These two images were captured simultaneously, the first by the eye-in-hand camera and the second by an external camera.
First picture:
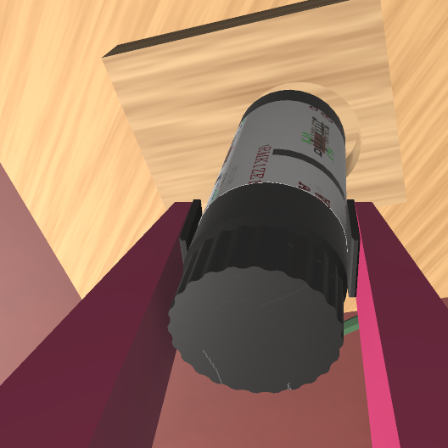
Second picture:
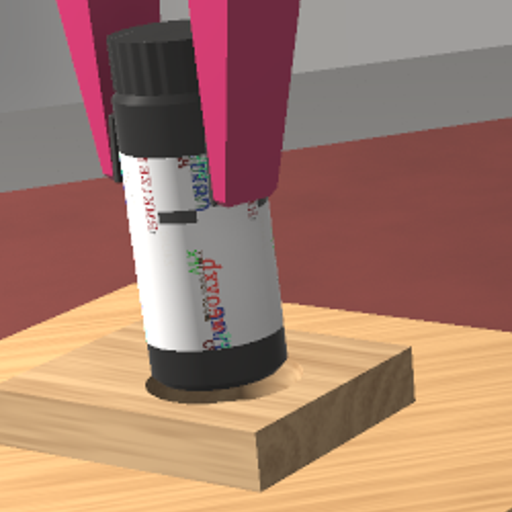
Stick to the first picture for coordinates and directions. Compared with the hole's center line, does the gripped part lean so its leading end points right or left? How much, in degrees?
Right, 2 deg
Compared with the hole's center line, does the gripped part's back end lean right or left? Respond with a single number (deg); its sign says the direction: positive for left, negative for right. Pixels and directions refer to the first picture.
+2
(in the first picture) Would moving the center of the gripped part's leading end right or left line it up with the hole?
Right
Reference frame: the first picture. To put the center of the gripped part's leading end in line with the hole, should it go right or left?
Right
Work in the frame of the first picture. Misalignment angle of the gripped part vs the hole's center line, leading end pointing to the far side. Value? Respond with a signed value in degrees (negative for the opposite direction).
-1
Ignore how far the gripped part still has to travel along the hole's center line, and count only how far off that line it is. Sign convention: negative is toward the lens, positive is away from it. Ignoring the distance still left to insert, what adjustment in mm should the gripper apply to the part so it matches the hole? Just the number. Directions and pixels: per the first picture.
0.9
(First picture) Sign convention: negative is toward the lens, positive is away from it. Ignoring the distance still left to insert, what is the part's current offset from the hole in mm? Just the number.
-0.9
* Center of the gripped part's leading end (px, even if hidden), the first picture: [291, 139]
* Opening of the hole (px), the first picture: [300, 142]
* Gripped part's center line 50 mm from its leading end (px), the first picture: [274, 232]
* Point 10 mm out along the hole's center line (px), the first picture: [299, 156]
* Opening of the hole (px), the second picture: [224, 377]
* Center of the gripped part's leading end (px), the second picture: [220, 371]
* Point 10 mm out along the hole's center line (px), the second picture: [220, 338]
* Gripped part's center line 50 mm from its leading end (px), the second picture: [193, 168]
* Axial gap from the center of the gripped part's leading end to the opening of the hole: 0.7 mm
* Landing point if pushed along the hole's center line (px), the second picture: [220, 374]
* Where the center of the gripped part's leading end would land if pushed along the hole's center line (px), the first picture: [291, 139]
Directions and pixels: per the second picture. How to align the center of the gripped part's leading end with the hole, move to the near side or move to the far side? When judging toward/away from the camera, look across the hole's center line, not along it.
Near side
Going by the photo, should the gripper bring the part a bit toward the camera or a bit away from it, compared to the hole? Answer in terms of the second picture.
A bit toward the camera, 2.9 mm.
